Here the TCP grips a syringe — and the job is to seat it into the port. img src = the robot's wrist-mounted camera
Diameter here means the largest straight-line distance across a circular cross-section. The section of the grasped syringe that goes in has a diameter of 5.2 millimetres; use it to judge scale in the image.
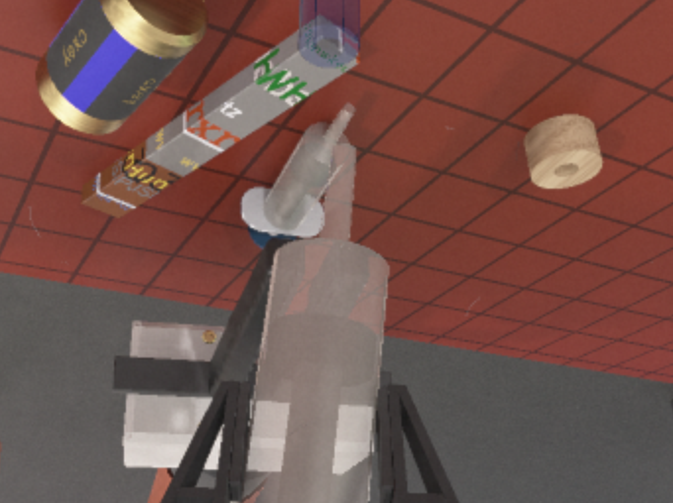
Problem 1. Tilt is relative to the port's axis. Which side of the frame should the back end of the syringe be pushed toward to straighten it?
Right
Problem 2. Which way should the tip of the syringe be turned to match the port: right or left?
Left
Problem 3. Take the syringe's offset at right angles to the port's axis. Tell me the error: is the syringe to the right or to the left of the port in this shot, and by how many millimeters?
To the right, 3 millimeters
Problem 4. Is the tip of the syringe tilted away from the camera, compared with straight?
No
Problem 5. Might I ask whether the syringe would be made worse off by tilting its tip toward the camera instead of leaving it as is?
Yes
